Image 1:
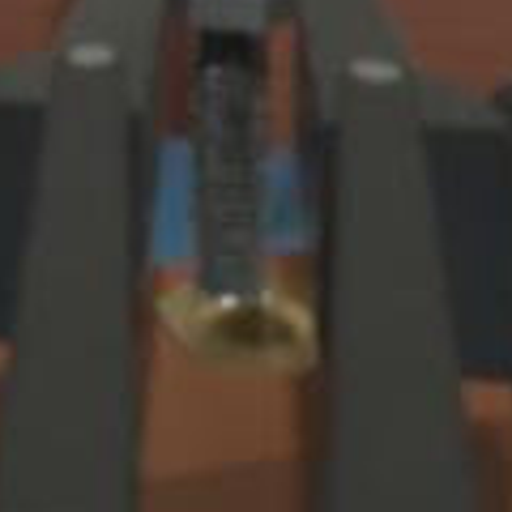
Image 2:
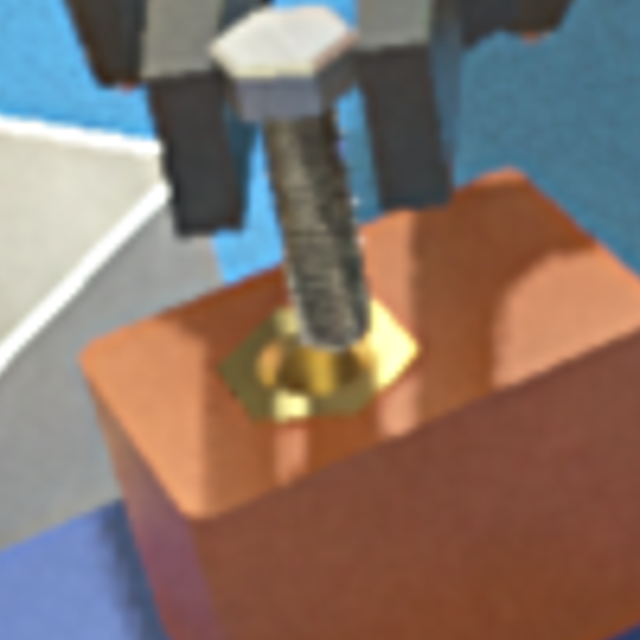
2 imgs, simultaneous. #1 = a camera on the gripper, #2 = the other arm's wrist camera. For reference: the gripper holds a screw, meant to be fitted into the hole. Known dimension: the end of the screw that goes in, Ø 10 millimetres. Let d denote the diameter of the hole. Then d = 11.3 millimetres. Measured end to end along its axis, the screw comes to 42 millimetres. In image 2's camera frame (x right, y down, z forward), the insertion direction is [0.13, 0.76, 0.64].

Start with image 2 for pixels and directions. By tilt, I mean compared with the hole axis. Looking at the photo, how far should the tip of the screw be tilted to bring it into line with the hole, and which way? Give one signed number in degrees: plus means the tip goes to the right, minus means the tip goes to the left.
2°

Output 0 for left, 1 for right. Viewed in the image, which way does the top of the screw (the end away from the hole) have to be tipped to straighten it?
0
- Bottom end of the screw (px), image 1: (228, 287)
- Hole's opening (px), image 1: (254, 317)
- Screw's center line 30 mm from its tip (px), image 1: (231, 47)
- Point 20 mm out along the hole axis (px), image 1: (260, 154)
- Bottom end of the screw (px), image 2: (337, 330)
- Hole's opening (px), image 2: (315, 359)
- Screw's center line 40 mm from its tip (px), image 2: (284, 46)
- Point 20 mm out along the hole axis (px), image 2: (284, 228)
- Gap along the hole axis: 4 mm
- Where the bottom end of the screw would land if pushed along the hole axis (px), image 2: (342, 353)
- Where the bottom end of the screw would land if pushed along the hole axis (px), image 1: (226, 316)
